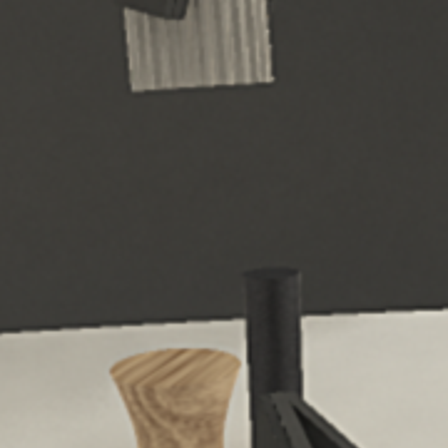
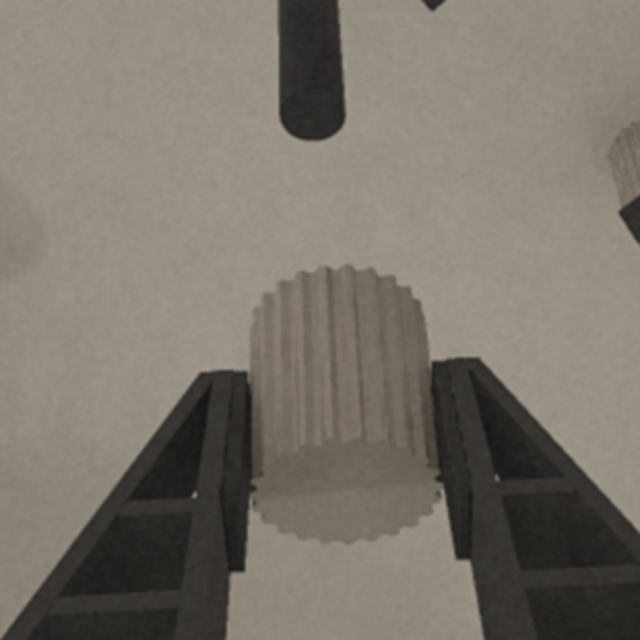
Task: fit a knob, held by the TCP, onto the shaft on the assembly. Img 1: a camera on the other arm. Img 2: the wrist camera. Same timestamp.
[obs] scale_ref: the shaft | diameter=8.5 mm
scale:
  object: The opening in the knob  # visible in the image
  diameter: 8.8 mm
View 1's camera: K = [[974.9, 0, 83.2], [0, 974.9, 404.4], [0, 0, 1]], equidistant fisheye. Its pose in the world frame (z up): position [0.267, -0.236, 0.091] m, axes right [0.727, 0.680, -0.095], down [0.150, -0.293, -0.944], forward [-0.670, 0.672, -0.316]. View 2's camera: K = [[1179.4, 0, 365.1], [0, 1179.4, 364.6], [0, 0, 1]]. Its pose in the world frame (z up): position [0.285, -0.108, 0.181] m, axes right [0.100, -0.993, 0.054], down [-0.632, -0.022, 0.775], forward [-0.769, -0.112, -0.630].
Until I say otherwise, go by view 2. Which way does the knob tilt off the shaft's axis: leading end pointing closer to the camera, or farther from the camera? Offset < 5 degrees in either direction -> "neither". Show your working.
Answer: If it were straight, the knob would be seen about 49° from end-on
It's seen about 49° from end-on
Its rear end leans 49 - 49 = 0°
Answer: neither

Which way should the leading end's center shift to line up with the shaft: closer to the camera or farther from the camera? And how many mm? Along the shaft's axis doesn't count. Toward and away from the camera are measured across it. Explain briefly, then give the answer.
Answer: View 2: leading end at (338, 324), shaft at (312, 115)
View 1: leading end at (202, 85), shaft at (270, 273)
Let g be the gap along the axis, d the offset away from view 2's camera, and s the offset to the right in view 2
s ≈ 1.9 mm
In view 2 it looks 23.9 mm out along the axis: 0.63 g + 0.78 d - 0.01 s = 23.9
In view 1 it looks 27.8 mm out along the axis: 0.98 g + 0.09 d - 0.18 s = 27.8
Solving: g = 28.0 mm, d = 8.1 mm
Answer: 8.1 mm closer

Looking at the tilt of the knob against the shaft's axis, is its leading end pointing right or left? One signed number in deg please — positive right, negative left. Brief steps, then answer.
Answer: Leading end at (338, 324)
20 mm back along its center line: (345, 466)
If it were straight, that would be at (345, 466)
The difference has a component of 0.4 px left
At about 9.44 px/mm, that's 0.4 / 9.44 = 0.0 mm
Its rear end leans asin(0.0 / 20) = 0° that way
Answer: 0
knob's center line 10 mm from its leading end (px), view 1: (196, 18)
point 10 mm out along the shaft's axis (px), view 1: (267, 205)
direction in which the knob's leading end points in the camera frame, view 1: [0.09, 0.94, 0.31]
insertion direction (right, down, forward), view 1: [0.10, 0.94, 0.32]
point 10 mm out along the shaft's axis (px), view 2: (315, 168)
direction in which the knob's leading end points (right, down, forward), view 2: [-0.05, -0.77, 0.63]
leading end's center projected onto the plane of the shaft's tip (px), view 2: (329, 164)
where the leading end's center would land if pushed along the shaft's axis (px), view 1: (215, 272)

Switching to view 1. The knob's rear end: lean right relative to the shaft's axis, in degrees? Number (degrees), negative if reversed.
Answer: 0
